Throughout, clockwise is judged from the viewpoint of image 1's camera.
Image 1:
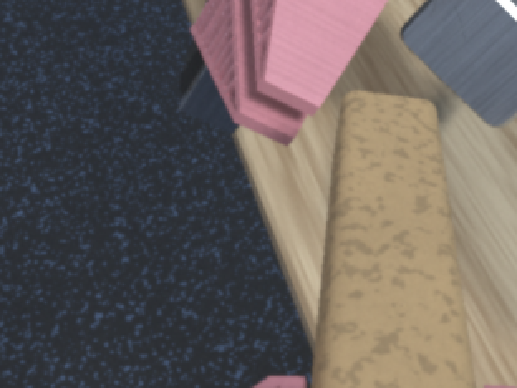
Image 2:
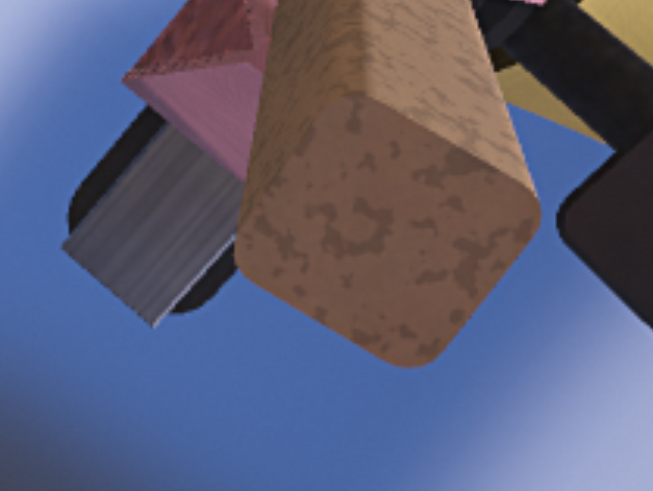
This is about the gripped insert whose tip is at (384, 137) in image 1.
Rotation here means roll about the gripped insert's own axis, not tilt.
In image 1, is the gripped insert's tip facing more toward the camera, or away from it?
Away
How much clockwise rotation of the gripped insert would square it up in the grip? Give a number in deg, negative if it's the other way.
-7.8
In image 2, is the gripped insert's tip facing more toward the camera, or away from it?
Toward
